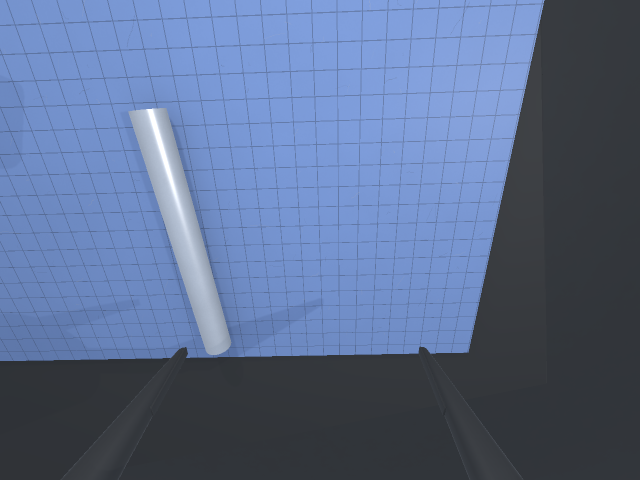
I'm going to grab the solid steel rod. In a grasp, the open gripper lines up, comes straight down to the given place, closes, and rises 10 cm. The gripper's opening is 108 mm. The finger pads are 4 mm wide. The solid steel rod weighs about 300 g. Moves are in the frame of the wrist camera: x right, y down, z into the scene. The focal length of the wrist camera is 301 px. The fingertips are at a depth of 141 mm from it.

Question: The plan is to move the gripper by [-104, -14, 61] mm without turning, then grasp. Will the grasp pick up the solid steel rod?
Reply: Yes.

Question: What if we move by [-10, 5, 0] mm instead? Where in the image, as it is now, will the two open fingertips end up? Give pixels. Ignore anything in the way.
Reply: [166, 360] and [397, 360]

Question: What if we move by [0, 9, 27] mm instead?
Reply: [208, 349] and [402, 348]

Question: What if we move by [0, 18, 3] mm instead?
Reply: [189, 385] and [416, 385]

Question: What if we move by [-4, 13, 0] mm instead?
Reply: [177, 377] and [409, 376]
